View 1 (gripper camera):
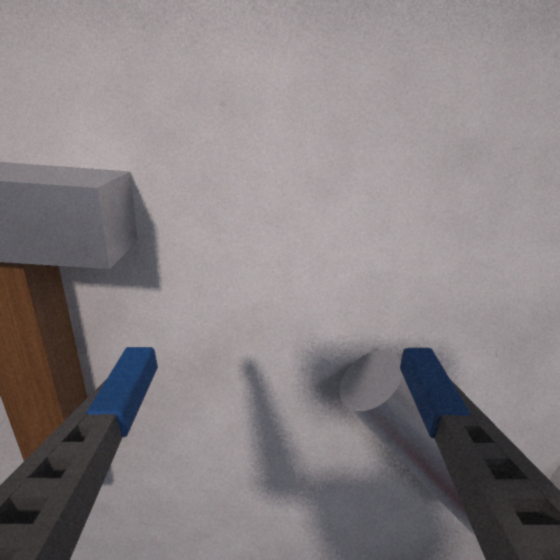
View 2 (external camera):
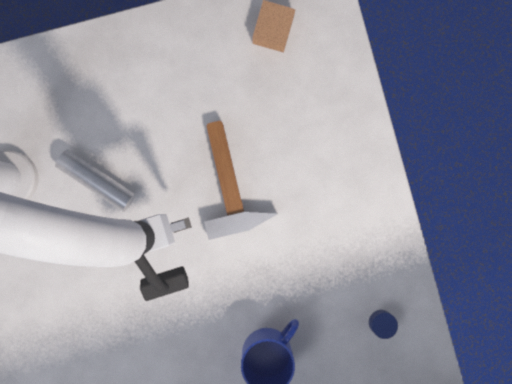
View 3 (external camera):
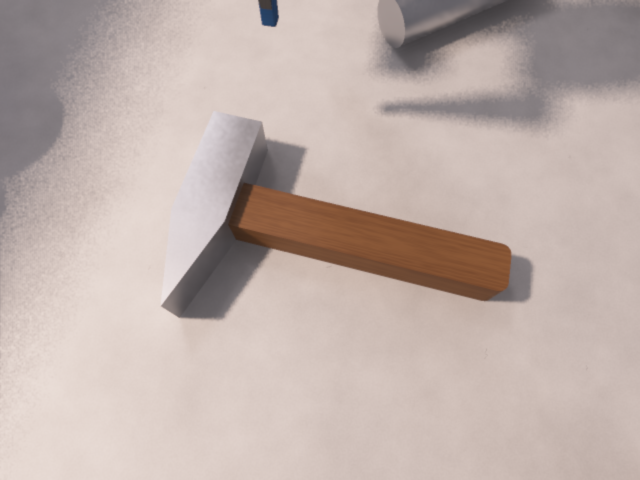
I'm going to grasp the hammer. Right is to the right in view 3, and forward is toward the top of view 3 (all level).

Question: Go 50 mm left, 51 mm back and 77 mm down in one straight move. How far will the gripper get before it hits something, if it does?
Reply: About 64 mm
